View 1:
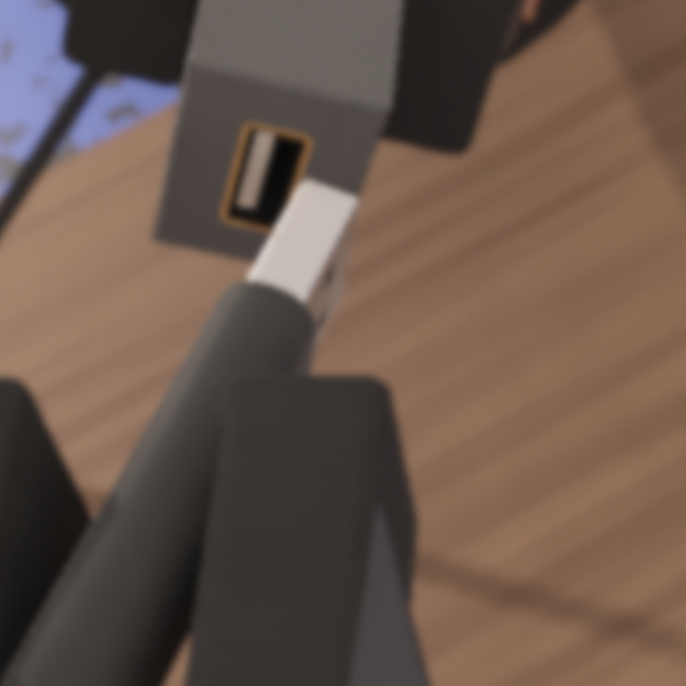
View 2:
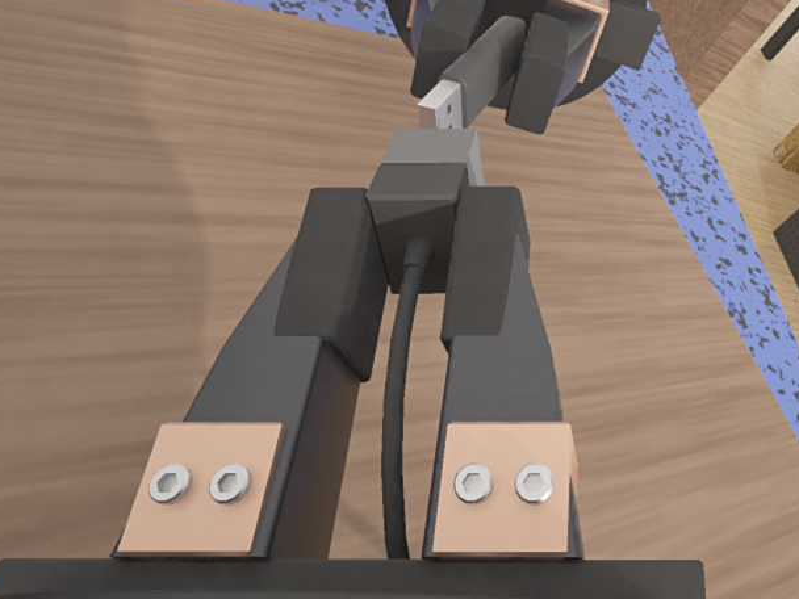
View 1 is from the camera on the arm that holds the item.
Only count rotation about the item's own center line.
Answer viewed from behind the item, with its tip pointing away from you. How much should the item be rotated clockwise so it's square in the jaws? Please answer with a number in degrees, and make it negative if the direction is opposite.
-15

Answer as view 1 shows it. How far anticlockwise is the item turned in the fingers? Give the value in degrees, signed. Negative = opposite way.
-15
